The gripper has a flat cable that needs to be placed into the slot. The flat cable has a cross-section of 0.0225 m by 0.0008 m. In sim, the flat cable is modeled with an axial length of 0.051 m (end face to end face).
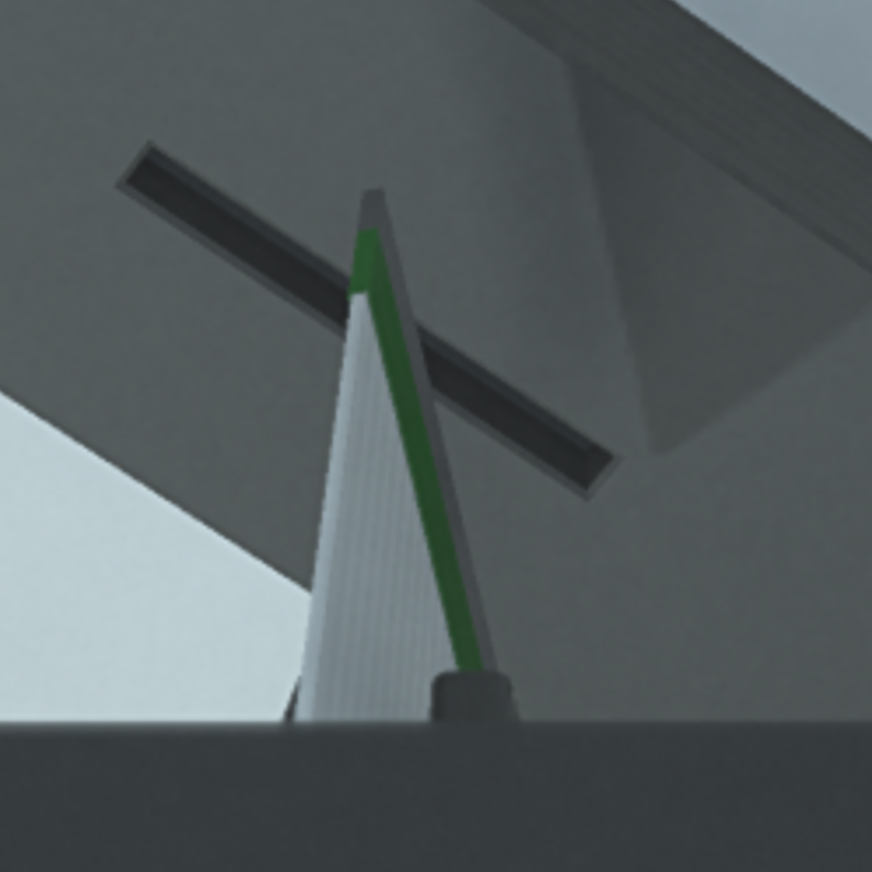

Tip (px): (437, 457)
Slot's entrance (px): (372, 324)
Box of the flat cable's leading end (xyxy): [363, 192, 506, 709]
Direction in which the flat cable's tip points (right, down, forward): [0.00, -0.30, 0.95]
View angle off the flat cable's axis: 26°
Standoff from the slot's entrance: 1.21 cm
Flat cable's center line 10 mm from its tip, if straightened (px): (427, 583)
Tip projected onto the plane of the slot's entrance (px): (447, 328)
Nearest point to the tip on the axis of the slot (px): (355, 453)
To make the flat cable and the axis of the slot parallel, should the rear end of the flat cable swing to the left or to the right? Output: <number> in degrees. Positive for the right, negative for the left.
0
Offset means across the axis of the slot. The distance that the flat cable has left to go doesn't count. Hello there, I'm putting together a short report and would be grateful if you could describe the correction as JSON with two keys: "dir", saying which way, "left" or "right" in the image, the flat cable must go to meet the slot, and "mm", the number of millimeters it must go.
{"dir": "left", "mm": 3.1}
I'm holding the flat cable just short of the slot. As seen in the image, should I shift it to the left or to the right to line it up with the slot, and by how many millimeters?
To the left, 3.1 mm
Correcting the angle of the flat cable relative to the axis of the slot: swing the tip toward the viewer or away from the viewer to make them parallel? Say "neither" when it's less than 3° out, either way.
neither
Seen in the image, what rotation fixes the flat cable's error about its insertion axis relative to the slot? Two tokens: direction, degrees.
anticlockwise 42
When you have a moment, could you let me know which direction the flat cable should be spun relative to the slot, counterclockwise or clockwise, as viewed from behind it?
Counterclockwise
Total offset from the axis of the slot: 0.31 cm
